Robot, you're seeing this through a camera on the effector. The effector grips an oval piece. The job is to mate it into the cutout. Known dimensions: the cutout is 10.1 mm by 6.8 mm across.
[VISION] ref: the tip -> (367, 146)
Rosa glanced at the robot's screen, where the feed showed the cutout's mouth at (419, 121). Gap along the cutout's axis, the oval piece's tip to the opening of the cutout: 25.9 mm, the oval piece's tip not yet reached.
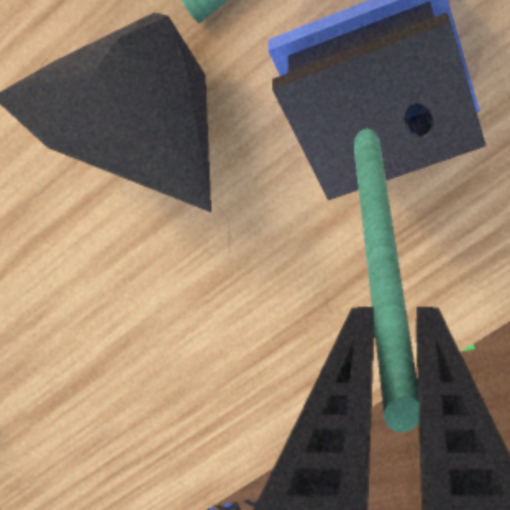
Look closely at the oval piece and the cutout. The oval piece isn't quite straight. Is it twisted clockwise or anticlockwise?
clockwise
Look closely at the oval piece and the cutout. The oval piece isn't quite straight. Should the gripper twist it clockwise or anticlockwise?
anticlockwise
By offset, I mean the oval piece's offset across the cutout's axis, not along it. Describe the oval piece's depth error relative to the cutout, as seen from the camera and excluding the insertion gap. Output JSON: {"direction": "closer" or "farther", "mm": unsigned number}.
{"direction": "closer", "mm": 10.9}
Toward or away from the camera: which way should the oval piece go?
Away from the camera
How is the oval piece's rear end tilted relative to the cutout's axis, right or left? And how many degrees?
1° right
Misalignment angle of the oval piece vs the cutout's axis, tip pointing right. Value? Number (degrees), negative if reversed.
-1
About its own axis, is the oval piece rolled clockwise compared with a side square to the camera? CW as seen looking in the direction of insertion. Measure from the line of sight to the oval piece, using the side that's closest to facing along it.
Yes
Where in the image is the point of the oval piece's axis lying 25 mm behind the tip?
(375, 206)
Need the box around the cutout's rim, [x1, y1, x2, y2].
[406, 105, 431, 136]
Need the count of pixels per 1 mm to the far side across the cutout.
3.2
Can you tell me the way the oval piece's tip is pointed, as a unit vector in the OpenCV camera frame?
[-0.10, -0.72, 0.68]
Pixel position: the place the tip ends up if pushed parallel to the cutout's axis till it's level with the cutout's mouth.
(361, 94)
